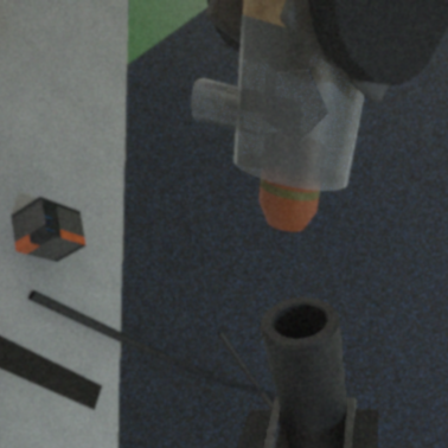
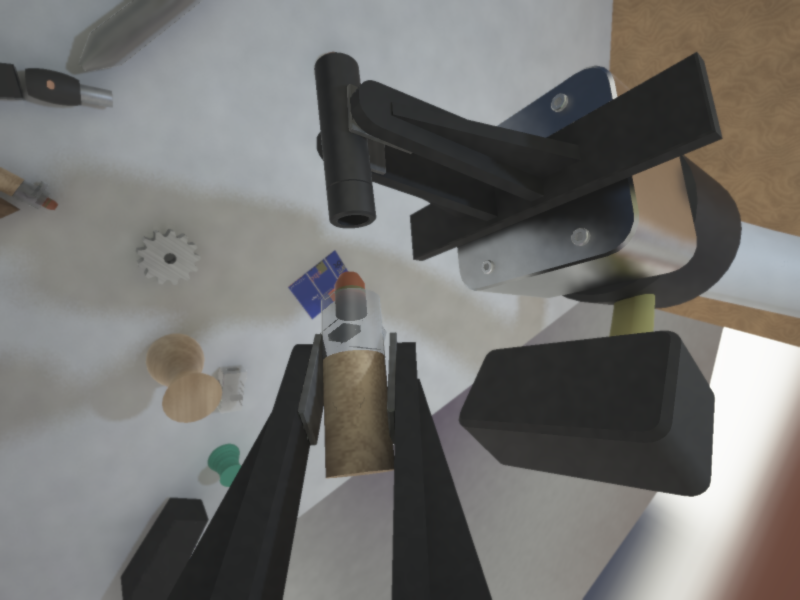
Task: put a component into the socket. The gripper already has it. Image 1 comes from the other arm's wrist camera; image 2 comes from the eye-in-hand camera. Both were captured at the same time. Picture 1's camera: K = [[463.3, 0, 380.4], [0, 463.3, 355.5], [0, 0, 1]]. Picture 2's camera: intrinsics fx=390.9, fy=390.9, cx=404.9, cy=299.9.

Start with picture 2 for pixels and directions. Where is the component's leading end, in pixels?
[349, 276]
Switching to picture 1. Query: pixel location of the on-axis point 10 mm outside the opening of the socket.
[288, 251]
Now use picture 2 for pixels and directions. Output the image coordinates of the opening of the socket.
[353, 221]
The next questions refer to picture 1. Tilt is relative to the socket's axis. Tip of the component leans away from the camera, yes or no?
No
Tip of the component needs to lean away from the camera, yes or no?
Yes
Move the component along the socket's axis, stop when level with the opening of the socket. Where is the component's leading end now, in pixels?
[299, 308]
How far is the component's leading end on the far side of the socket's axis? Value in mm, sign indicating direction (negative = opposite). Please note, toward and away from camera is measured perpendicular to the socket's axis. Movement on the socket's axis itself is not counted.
+2.2
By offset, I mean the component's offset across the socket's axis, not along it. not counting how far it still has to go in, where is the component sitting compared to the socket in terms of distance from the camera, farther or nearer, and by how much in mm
farther, 2.2 mm
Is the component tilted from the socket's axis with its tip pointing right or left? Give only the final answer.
left
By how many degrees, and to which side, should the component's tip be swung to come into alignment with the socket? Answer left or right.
15 degrees, right
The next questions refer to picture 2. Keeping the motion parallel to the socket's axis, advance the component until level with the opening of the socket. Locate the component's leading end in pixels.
[343, 220]
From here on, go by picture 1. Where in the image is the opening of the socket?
[299, 319]
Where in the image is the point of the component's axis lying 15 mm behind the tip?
[304, 72]
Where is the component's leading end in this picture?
[286, 224]
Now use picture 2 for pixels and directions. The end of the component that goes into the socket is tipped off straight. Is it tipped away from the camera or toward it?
away
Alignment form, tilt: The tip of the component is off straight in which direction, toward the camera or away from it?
The tip is off straight by 17° away from the camera.
